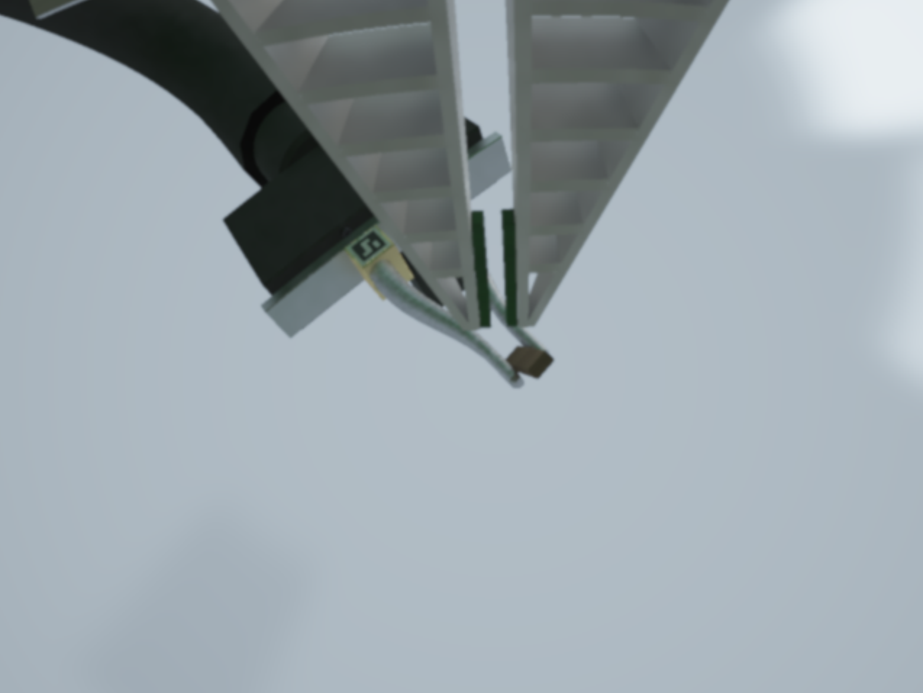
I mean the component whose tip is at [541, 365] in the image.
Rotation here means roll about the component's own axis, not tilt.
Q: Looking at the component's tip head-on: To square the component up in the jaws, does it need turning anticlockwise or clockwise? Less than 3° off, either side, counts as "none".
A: clockwise

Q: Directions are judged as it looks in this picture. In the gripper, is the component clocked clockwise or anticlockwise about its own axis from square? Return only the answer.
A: anticlockwise

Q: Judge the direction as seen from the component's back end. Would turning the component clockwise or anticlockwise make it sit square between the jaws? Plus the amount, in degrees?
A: anticlockwise, 10°

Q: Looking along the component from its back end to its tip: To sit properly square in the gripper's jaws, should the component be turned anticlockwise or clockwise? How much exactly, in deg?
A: anticlockwise, 10°
